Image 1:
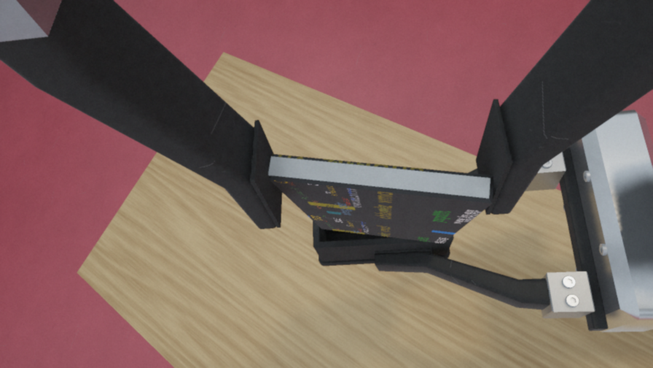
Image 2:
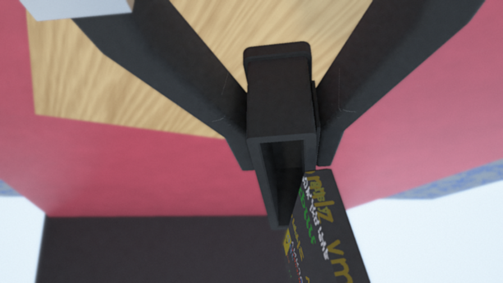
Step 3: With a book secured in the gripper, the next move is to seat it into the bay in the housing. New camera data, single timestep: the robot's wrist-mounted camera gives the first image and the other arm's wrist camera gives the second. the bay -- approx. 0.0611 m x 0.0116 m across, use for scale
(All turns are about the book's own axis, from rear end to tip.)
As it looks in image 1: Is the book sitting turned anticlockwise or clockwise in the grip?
clockwise
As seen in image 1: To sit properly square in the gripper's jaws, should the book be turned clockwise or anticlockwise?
anticlockwise
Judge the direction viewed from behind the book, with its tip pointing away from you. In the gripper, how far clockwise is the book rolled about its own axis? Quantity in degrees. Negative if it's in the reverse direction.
10
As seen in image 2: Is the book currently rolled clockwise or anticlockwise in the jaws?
clockwise
